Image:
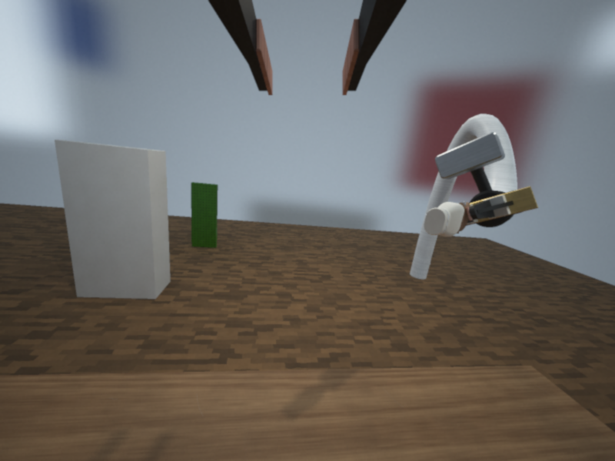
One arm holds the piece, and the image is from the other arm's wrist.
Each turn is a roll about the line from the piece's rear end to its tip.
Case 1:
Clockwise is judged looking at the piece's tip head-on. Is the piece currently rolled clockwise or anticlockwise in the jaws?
clockwise
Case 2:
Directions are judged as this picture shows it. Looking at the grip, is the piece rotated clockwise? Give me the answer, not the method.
yes
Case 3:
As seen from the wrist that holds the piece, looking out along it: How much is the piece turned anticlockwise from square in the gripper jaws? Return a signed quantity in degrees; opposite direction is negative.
29
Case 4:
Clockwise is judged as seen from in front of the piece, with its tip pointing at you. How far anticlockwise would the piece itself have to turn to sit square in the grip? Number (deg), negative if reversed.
29
